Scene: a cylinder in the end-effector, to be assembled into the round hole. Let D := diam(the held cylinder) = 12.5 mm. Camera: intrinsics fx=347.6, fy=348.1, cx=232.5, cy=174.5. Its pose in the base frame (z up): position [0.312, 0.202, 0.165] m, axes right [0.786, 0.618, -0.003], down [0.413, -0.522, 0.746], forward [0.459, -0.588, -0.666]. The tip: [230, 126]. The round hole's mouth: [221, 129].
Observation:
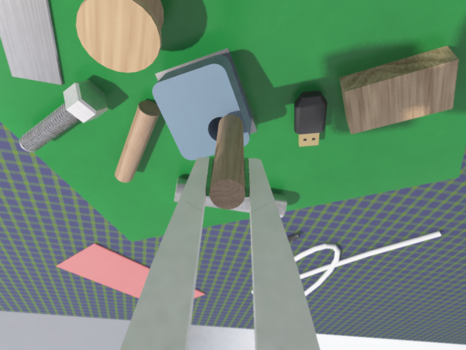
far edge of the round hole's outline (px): [218, 141]
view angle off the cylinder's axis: 22 degrees
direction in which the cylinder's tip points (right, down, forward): [0.01, -0.50, 0.87]
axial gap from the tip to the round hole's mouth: 3.2 mm
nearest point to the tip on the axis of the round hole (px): [220, 132]
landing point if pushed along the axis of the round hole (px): [231, 123]
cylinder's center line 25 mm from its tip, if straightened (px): [224, 149]
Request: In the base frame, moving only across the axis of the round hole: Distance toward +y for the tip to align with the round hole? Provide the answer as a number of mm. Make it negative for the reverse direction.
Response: -6.2
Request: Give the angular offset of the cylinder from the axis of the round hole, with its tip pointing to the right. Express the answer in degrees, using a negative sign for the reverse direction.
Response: -4
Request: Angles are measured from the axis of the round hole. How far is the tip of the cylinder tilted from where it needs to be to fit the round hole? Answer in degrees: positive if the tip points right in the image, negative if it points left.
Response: -4°
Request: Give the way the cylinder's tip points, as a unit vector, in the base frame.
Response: [0.20, -0.24, -0.95]
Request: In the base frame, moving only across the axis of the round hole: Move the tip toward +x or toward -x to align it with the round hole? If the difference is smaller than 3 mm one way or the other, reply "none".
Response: none
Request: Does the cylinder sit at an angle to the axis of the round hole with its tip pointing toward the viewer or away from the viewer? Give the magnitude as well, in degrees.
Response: away, 4 degrees
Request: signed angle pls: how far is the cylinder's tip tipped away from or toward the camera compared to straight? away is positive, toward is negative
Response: +4°
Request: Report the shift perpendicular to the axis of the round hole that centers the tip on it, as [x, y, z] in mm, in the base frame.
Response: [-1.6, -6.2, 0.5]
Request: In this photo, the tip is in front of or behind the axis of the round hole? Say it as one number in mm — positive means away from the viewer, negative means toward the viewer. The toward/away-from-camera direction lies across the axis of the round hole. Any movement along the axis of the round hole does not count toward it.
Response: -5.1
